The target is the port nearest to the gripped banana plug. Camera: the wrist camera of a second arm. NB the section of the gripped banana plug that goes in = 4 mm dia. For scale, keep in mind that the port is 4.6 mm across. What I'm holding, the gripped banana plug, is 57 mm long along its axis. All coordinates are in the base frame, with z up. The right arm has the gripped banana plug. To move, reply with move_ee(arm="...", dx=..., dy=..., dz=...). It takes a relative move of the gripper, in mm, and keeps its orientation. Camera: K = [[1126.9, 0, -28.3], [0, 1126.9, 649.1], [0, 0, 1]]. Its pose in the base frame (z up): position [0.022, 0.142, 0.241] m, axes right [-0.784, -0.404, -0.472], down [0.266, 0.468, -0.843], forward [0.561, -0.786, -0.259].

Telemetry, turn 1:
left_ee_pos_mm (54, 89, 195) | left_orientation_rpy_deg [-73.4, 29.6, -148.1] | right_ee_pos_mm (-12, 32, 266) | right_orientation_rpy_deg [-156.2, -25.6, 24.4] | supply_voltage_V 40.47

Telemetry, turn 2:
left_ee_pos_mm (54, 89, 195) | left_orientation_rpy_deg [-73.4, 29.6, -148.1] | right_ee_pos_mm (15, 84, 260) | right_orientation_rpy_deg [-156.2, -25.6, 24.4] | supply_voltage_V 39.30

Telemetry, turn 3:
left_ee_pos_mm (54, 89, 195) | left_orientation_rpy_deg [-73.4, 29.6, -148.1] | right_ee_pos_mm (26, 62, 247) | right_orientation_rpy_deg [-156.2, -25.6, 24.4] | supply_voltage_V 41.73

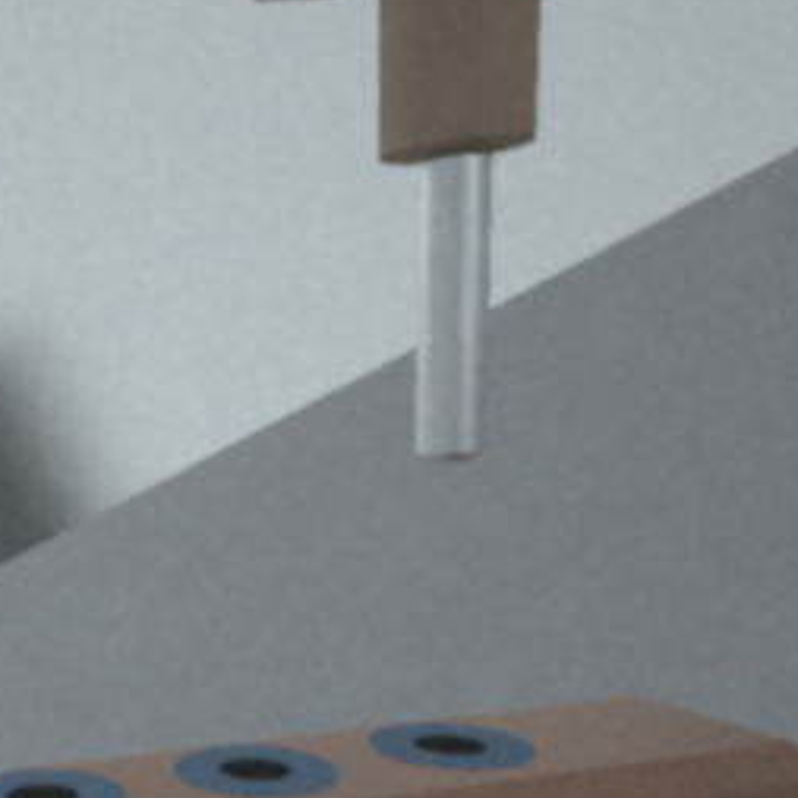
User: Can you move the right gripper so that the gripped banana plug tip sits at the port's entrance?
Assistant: move_ee(arm="right", dx=6, dy=5, dz=-17)
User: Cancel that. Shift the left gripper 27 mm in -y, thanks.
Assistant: move_ee(arm="left", dx=0, dy=-27, dz=0)
